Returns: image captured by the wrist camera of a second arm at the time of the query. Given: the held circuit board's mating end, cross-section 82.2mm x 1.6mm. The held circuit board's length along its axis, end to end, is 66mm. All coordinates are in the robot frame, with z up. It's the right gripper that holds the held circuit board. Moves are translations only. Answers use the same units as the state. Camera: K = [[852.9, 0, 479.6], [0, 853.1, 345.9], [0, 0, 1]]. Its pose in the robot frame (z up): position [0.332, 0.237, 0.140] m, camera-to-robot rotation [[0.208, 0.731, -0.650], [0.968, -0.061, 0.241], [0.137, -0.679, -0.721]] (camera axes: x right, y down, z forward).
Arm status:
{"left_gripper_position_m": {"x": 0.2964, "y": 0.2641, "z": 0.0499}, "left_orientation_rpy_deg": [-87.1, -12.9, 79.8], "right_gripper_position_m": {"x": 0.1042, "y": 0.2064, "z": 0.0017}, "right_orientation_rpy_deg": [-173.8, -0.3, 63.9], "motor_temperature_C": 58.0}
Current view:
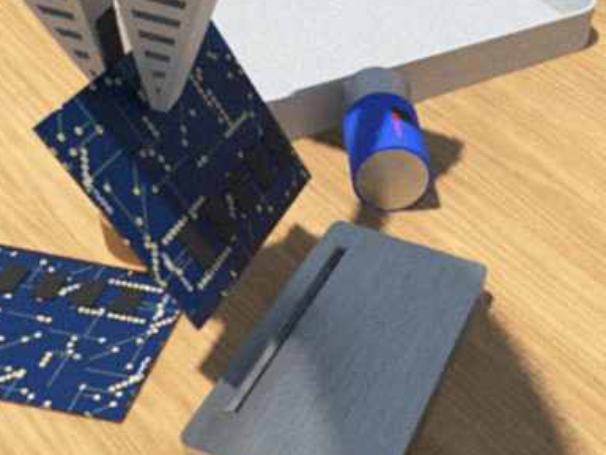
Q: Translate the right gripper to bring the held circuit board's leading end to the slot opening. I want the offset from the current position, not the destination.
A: {"x": 0.0062, "y": 0.0086, "z": -0.0280}

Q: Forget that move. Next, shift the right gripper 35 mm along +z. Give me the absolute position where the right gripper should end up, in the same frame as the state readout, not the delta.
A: {"x": 0.1042, "y": 0.2064, "z": 0.0367}

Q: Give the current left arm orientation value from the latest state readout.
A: [-87.1, -12.9, 79.8]
